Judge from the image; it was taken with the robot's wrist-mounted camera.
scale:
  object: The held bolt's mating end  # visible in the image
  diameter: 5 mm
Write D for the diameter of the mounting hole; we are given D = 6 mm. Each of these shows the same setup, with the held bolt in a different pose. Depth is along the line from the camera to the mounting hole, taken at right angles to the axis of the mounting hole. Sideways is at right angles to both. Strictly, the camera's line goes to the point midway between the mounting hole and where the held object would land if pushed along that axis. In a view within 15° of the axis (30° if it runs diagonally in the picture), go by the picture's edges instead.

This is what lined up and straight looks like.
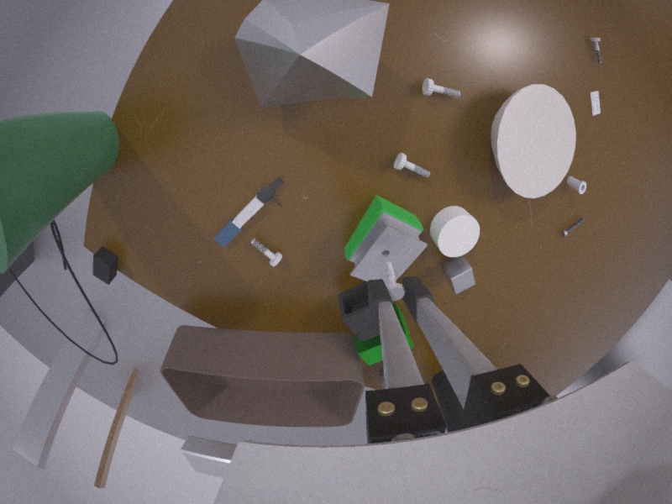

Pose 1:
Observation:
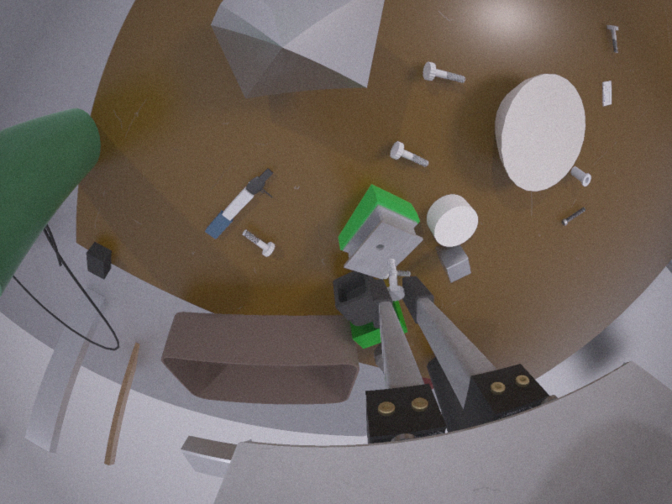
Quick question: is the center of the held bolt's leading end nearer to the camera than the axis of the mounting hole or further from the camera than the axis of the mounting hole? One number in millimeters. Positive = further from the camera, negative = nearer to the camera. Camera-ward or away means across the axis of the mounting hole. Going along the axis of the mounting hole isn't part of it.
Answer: 2
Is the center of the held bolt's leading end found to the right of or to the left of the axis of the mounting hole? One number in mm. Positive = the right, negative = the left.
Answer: 6
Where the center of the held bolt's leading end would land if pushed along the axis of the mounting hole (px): (388, 248)
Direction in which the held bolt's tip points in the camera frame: [0.04, -0.76, 0.65]

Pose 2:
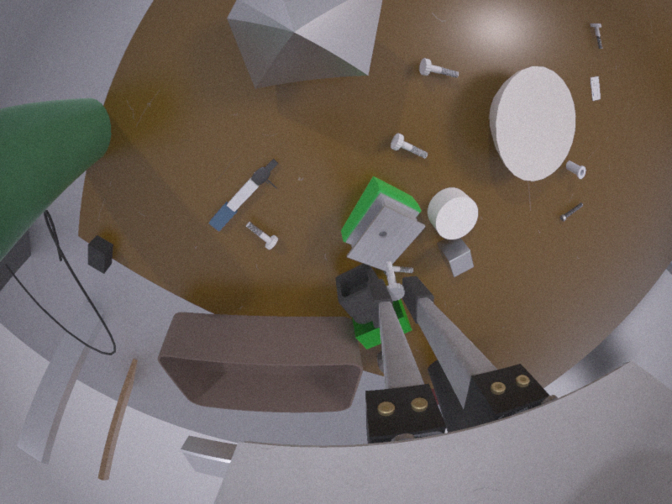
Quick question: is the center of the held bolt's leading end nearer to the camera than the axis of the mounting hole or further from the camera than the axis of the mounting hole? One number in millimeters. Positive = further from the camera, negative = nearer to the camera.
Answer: 11
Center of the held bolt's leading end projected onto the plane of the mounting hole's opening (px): (384, 246)
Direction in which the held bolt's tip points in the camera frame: [-0.01, -0.64, 0.77]

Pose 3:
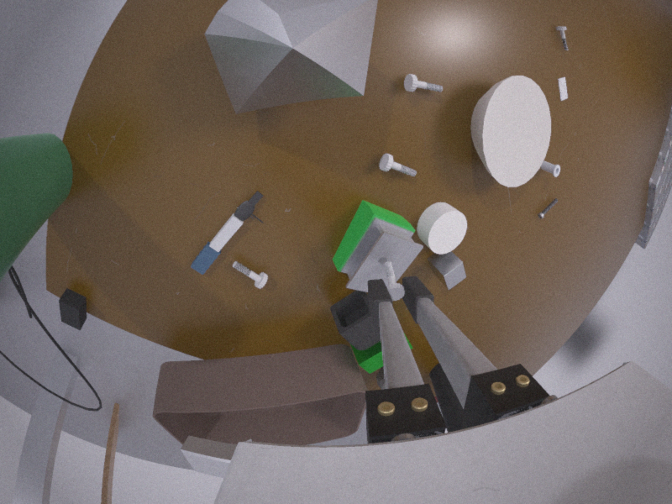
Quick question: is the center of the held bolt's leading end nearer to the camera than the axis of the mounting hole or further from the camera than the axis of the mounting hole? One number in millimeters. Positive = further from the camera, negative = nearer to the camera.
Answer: 3
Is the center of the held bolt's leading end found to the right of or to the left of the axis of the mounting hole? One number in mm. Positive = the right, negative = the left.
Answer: 2
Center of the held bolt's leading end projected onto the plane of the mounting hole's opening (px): (387, 262)
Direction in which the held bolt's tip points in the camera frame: [-0.01, -0.64, 0.77]

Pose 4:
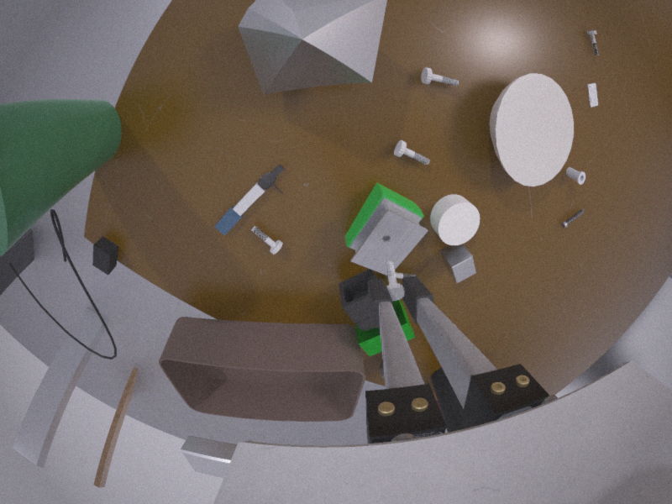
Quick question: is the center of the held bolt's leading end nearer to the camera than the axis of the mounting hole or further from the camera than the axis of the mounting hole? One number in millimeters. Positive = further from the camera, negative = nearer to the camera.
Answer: 7
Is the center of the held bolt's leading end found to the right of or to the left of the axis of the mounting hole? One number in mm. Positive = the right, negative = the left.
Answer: -2
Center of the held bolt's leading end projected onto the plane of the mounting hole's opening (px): (385, 247)
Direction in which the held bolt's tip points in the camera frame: [0.03, -0.64, 0.77]

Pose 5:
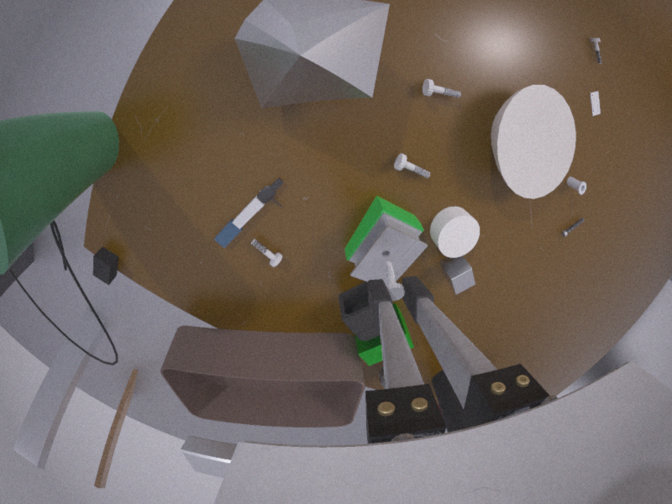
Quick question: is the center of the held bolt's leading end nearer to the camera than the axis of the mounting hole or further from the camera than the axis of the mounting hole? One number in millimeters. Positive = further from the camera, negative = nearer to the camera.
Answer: 0
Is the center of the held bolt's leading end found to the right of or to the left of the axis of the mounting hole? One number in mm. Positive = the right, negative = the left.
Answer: 0
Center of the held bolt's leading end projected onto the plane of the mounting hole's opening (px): (385, 253)
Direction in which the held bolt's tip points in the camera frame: [-0.01, -0.64, 0.77]

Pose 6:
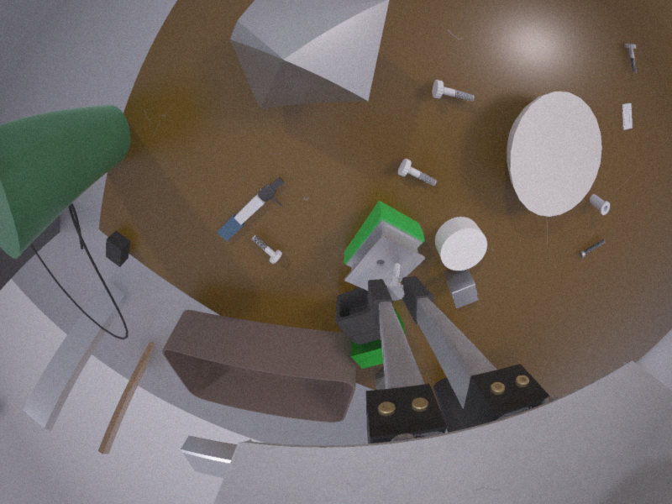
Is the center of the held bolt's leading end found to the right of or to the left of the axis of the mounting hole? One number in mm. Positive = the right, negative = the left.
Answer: 11
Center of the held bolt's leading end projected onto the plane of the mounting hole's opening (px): (396, 264)
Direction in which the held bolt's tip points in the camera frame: [0.23, -0.56, 0.79]

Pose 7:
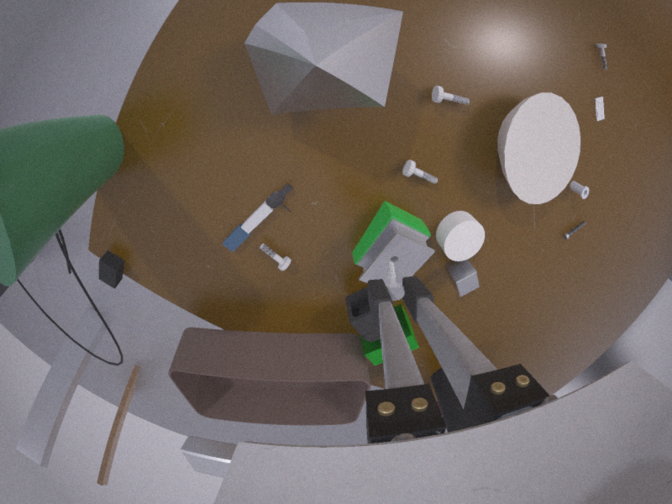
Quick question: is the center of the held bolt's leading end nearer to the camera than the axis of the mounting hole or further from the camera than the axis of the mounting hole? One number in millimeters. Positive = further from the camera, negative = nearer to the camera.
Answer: -6
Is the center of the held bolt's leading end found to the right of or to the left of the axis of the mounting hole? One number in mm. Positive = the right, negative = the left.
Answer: -4
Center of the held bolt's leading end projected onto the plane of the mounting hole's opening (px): (387, 254)
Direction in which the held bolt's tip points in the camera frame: [0.04, -0.63, 0.78]
